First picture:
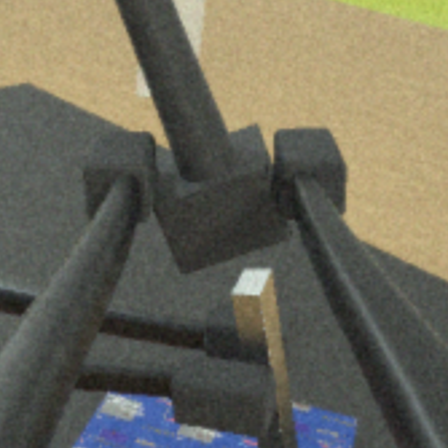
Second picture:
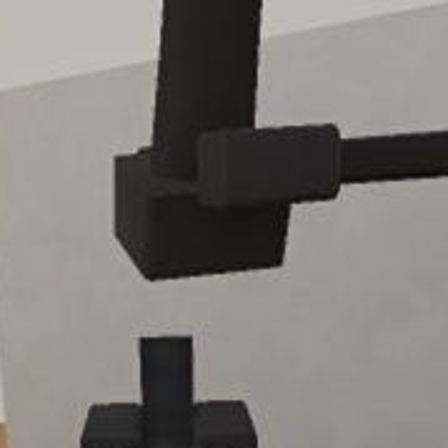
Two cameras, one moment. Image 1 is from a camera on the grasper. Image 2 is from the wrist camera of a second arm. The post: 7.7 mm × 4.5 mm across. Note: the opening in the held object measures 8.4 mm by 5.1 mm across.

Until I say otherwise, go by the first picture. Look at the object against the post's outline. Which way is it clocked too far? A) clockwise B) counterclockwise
B

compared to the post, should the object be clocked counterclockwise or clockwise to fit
clockwise

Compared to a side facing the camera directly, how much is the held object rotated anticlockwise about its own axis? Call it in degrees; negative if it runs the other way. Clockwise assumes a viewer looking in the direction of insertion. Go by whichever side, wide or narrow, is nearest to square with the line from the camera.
-7

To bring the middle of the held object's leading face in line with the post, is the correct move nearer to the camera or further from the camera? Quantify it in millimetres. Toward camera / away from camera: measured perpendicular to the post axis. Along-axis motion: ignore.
Further, 4.2 mm

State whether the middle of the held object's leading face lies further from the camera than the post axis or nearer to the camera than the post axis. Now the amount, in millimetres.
Nearer, 4.2 mm

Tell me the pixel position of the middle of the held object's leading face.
(234, 228)

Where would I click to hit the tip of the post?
(251, 281)

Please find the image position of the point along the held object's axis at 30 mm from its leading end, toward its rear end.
(158, 36)

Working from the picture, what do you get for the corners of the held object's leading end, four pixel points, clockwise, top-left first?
(184, 218), (281, 185), (294, 239), (180, 277)

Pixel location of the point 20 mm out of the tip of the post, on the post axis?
(232, 162)

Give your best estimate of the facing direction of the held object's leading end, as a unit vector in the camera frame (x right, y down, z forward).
[0.35, 0.88, 0.32]

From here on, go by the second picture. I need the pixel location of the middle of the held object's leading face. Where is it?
(195, 250)

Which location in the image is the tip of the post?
(165, 331)

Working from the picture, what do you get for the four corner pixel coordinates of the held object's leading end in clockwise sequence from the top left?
(111, 234), (238, 222), (286, 268), (145, 283)

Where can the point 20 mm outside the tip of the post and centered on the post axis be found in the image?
(162, 186)

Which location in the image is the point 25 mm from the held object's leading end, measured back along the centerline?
(209, 49)

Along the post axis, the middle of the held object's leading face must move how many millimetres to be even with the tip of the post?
11.4 mm

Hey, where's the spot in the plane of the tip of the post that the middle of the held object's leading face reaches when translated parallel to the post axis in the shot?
(196, 329)

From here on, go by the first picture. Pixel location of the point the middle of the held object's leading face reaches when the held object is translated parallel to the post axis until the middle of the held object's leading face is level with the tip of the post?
(245, 296)

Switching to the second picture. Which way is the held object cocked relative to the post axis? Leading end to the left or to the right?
Left
